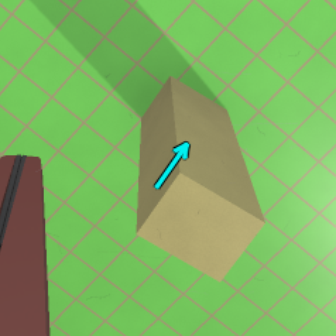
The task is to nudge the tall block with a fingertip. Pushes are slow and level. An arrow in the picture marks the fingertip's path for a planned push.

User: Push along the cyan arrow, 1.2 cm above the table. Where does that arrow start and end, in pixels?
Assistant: From (157, 186) to (186, 144)

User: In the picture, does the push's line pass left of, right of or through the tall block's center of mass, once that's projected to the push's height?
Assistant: Right of it

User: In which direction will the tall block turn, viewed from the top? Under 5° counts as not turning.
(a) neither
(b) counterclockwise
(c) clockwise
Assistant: b
